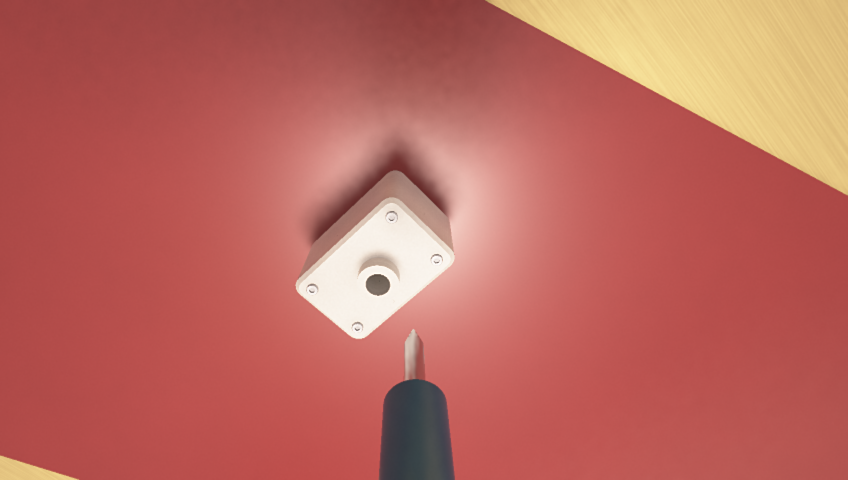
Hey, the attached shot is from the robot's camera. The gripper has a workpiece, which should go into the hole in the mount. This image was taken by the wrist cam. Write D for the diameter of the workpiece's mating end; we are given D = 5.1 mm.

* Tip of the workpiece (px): x=413, y=330
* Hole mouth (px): x=377, y=284
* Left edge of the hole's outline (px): x=365, y=283
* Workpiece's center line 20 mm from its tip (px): x=414, y=373
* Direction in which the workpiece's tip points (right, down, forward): [-0.03, -0.37, 0.93]
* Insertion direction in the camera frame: [-0.01, -0.41, 0.91]
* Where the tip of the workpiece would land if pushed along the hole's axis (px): x=414, y=278
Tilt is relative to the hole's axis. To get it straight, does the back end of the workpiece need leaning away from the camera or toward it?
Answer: Away from the camera
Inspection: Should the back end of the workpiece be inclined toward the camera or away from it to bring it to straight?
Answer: The back end should be inclined 3° away from the camera.
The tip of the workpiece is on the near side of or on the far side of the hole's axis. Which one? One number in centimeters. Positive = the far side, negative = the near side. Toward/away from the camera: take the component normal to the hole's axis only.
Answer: -0.3
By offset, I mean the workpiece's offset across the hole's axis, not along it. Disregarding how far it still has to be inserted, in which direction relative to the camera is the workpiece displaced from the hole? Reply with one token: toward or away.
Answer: toward
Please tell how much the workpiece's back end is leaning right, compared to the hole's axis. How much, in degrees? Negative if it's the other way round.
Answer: 1
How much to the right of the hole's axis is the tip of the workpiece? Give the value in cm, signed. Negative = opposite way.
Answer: 1.2
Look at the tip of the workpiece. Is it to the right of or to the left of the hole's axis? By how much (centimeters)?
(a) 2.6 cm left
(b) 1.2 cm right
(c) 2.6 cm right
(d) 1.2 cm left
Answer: b
